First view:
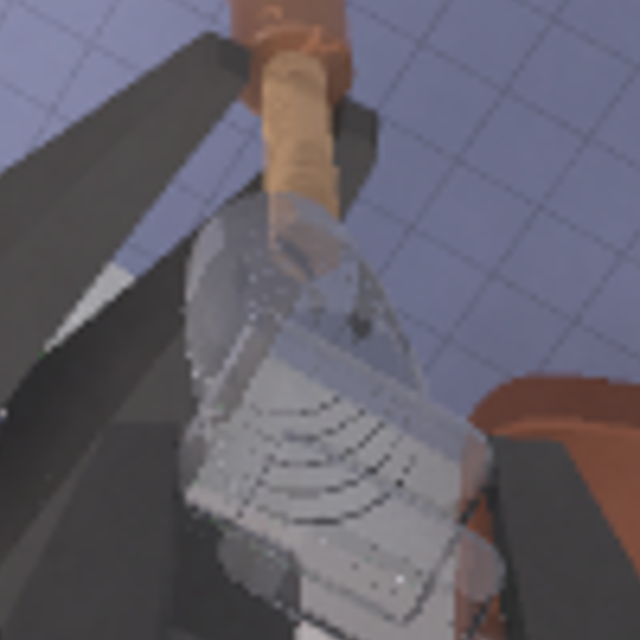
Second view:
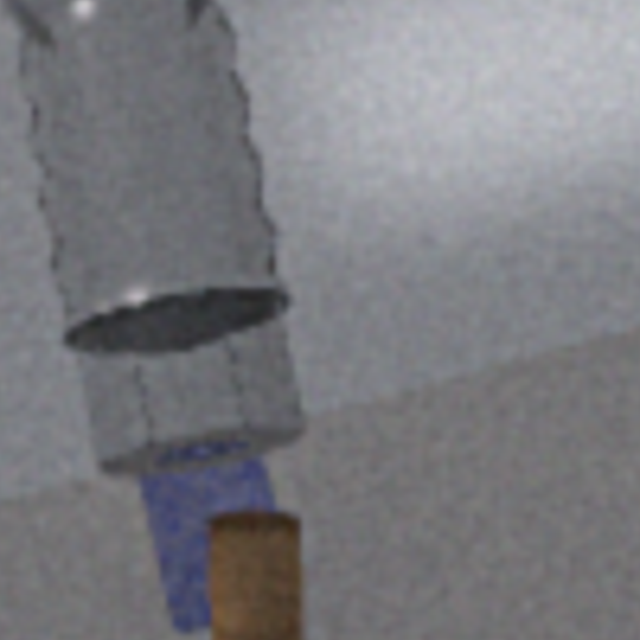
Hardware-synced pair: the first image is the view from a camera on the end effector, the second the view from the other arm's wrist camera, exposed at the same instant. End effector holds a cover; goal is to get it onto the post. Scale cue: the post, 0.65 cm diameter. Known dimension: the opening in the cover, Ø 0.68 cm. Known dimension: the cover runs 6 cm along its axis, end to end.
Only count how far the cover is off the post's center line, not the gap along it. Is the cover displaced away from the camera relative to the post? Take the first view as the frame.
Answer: No
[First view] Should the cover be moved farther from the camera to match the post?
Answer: Yes
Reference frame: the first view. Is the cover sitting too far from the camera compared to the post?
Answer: No
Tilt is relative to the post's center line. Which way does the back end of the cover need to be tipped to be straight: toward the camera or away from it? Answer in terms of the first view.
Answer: The back end needs to be tipped away from the camera.
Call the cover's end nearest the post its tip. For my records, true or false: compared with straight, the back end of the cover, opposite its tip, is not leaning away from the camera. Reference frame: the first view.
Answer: True
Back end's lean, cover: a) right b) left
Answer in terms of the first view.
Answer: a
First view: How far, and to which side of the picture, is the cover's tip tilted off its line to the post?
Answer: 5° to the left
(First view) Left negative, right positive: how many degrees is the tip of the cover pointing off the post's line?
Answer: -5°
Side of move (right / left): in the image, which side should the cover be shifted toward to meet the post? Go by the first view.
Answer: Right
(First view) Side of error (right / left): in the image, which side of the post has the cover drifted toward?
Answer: Left
